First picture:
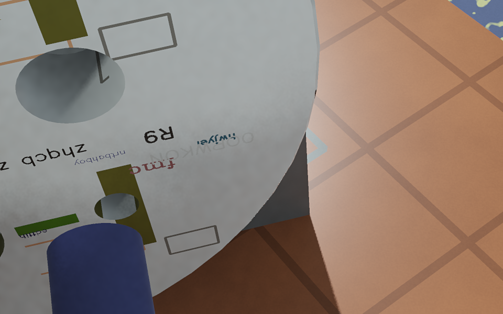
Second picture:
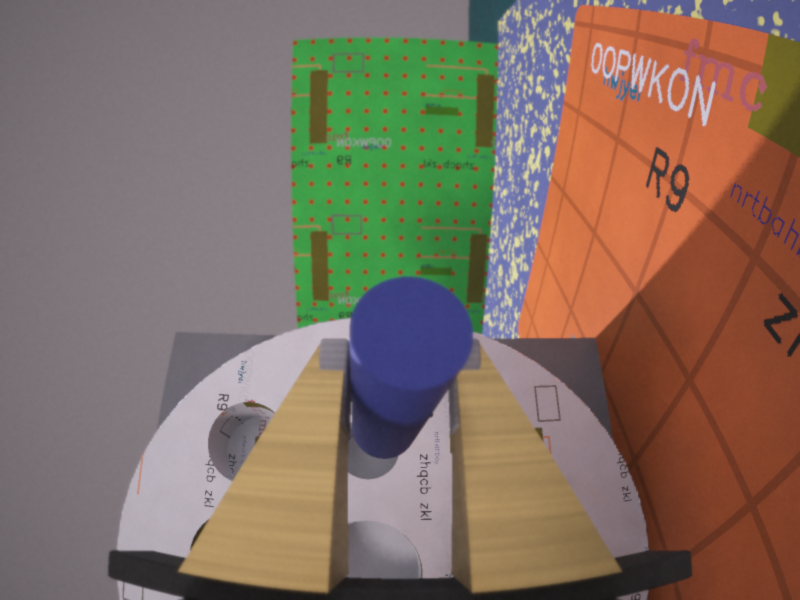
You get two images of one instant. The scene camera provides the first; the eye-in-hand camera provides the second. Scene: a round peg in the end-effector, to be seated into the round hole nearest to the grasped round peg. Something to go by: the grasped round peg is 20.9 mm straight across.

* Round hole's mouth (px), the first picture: (71, 87)
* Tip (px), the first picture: (95, 248)
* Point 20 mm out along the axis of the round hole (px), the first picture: (79, 149)
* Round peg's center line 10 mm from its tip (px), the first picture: (100, 288)
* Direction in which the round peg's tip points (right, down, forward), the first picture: [-0.22, -0.81, 0.55]
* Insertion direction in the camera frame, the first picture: [-0.22, -0.77, 0.60]
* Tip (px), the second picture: (384, 427)
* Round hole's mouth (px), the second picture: (367, 448)
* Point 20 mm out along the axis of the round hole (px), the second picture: (365, 439)
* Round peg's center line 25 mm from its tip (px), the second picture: (389, 408)
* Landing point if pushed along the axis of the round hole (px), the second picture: (384, 449)
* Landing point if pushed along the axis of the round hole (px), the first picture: (76, 106)
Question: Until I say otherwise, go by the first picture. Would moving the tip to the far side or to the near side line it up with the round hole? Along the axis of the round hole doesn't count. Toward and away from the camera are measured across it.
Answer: Near side
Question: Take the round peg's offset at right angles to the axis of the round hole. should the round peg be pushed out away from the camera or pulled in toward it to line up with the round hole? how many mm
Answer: pulled in toward the camera, 7.0 mm
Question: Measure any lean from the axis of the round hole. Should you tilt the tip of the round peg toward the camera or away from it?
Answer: away
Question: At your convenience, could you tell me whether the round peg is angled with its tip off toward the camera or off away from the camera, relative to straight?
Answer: Toward
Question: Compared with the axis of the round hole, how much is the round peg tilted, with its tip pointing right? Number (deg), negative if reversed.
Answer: 0
